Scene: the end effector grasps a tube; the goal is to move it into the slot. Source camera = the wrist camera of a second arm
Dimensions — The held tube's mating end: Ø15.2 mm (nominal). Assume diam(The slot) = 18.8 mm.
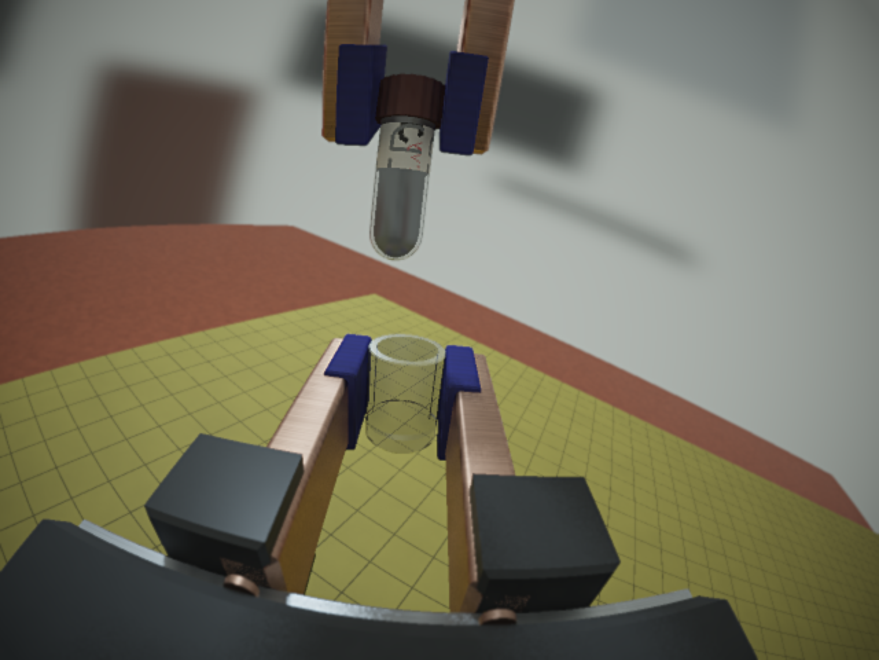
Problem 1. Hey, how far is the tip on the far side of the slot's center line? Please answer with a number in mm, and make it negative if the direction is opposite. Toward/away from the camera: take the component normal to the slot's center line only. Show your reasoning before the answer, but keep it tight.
Tip at (393, 259), slot at (407, 348)
Gap along the axis ≈ 26.0 mm
Pushed straight in, it lands at (386, 344)
Its miss has a component of 1.5 px away from the camera
Scale that way ≈ 1.27 px/mm
Offset = 1.5 / 1.27 = 1.2 mm
=> 1.2

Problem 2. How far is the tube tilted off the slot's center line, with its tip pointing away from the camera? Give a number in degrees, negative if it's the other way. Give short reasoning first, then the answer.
If it were straight, the tube would be seen about 80° from end-on
It's seen about 84° from end-on
Its back end leans 84 - 80 = 4° away from the camera, so its tip points towards the camera
=> -4
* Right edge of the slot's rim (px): (438, 350)
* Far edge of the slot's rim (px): (407, 336)
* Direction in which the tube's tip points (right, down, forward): [-0.11, 0.96, 0.26]
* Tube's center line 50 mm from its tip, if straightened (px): (413, 85)
